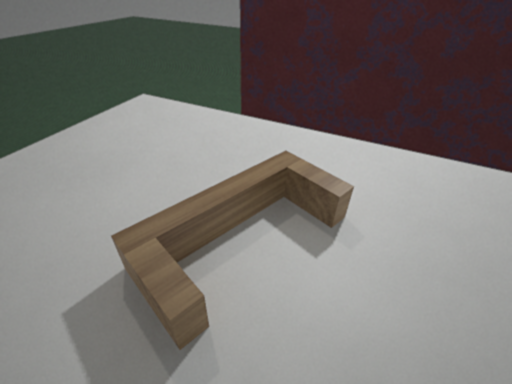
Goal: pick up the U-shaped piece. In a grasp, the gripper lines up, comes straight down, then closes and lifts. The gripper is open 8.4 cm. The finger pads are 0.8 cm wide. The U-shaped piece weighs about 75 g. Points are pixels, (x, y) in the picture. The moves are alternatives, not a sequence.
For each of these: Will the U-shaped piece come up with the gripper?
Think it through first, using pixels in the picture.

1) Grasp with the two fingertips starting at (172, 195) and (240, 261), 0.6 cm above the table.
Way in: clear.
The fingers overlap it by 2.4 cm from their tips.
Width at the pads: 1.7 cm
Once gripped, the pads press on it head-on.
Weight: about 75 g
Center of mass: (235, 216), 2.1 cm horizontally from the middle of where it's gripped
The pads can hold that.
Answer: Yes.

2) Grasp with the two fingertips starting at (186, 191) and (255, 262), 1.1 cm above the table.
Way in: clear.
The fingers overlap it by 1.9 cm from their tips.
Width at the pads: 1.8 cm
Once gripped, the pads press on it about 5° from head-on.
Weight: about 75 g
Center of mass: (235, 216), 1.6 cm horizontally from the middle of where it's gripped
The pads can hold that.
Answer: Yes.

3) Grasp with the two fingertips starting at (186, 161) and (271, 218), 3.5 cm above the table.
Way in: clear.
Between the pads: nothing. They close 0.5 cm short of it.
Answer: No.

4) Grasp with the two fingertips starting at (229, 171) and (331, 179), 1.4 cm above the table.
Way in: clear.
The fingers overlap it by 1.6 cm from their tips.
They meet a corner or a slope.
That's too steep for friction to hold.
Answer: No.

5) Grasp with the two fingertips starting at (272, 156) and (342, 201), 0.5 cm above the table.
Way in: clear.
Between the pads: nothing. They close 0.5 cm to the side of it.
Answer: No.

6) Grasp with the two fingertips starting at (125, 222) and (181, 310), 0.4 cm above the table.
Way in: a finger hits the U-shaped piece at (167, 286).
Answer: No.
